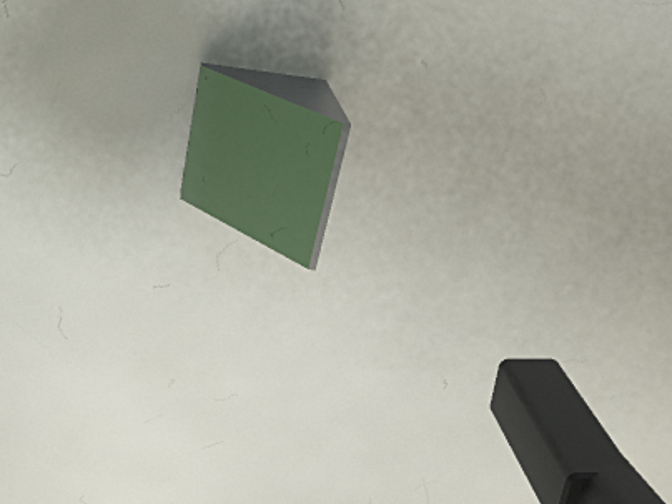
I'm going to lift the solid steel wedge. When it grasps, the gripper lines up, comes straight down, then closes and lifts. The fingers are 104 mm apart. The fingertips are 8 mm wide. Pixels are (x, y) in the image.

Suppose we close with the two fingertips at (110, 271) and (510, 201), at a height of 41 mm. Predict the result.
The fingers miss it, and close on air.
